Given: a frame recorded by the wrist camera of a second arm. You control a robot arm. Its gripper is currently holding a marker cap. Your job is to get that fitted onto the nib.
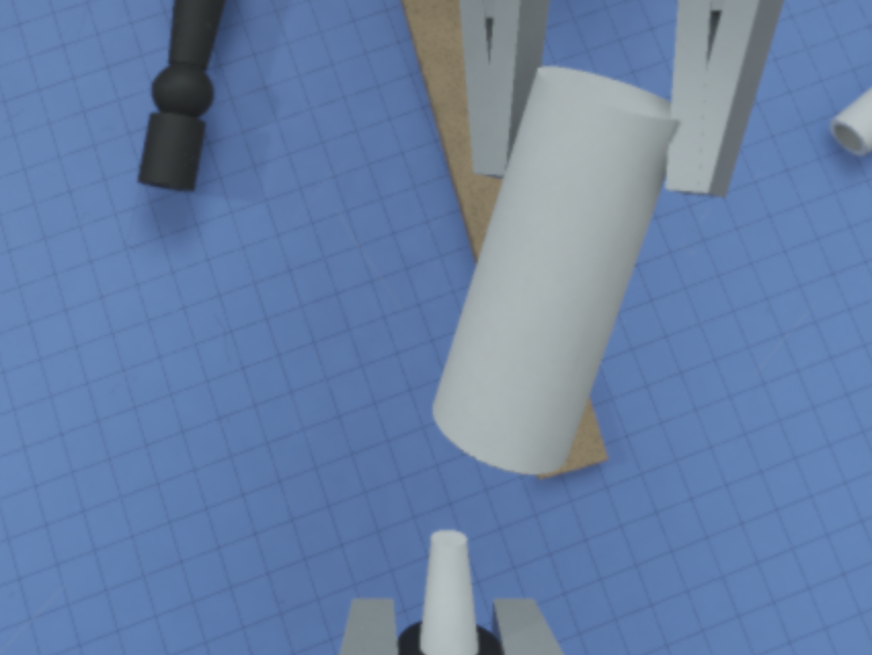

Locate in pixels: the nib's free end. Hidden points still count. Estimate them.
(448, 538)
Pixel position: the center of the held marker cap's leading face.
(498, 431)
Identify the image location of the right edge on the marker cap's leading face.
(566, 452)
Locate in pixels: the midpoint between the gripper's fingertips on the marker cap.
(591, 184)
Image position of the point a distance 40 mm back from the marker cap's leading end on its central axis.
(608, 98)
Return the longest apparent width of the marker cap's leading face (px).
144 px
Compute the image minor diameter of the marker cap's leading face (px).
68 px
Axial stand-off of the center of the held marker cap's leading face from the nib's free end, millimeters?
4 mm
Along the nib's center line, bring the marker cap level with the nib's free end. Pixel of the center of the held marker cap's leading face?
(498, 466)
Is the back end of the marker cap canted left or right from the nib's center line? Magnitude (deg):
Right, 16.2 degrees
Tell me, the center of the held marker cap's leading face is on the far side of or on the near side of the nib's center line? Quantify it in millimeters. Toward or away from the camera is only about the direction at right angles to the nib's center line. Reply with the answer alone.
Far side, 18 mm
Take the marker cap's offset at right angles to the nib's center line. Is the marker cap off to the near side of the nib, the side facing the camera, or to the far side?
far
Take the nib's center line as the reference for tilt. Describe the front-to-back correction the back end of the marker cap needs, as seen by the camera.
Leaning away from the camera
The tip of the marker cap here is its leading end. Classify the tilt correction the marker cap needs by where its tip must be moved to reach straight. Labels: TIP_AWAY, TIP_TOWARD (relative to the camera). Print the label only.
TIP_TOWARD
